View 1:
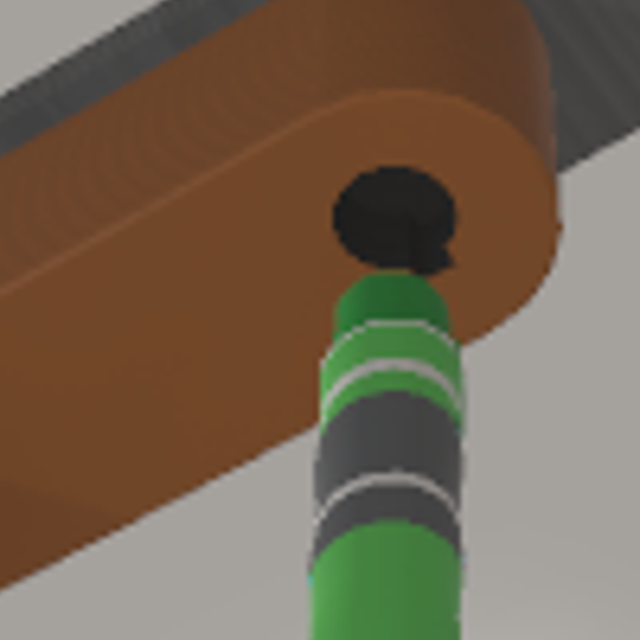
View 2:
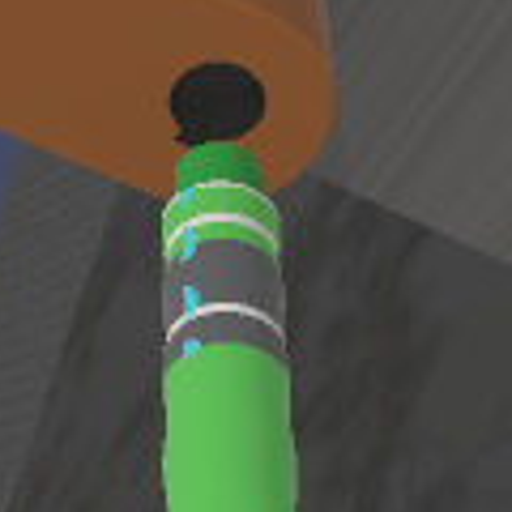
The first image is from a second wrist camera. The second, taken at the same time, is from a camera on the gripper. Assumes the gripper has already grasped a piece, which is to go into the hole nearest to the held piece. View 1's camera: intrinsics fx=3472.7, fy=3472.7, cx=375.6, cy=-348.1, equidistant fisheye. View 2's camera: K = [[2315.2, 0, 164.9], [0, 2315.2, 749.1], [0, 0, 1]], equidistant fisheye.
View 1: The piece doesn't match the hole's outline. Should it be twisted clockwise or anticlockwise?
clockwise
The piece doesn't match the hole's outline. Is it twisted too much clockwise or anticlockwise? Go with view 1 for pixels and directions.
anticlockwise
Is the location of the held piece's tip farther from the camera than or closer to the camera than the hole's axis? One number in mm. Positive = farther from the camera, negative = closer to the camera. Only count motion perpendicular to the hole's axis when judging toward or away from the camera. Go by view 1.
+0.1
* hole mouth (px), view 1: (394, 218)
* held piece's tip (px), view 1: (392, 316)
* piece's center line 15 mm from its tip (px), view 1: (388, 466)
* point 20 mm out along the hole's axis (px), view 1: (393, 408)
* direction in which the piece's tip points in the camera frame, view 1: [0.02, -0.39, 0.92]
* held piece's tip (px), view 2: (218, 177)
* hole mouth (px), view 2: (217, 102)
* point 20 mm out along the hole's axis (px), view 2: (222, 251)
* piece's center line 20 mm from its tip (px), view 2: (225, 338)
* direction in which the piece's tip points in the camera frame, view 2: [0.00, -0.75, 0.66]
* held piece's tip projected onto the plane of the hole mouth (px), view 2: (216, 101)
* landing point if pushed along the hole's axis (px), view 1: (393, 219)
